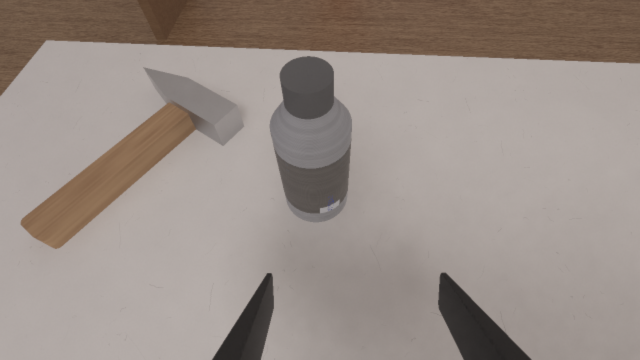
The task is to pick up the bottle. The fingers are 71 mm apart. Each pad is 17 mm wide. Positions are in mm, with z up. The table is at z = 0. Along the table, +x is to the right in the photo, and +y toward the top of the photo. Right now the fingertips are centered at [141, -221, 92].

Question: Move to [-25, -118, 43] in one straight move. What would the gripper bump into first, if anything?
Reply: Nothing

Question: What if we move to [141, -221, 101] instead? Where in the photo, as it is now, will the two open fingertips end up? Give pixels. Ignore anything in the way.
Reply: [270, 284] and [444, 283]

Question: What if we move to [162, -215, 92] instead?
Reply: [321, 276] and [485, 276]
